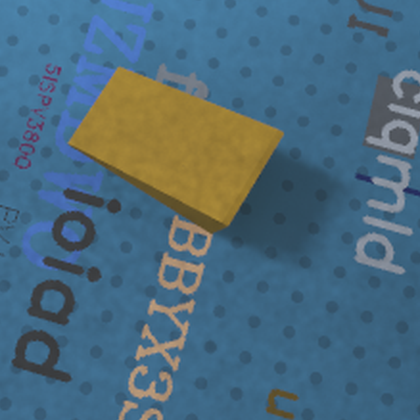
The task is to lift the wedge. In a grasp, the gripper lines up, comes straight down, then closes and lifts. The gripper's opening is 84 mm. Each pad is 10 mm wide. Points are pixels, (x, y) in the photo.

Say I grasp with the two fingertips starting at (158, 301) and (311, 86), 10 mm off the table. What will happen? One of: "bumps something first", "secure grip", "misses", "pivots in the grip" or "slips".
secure grip
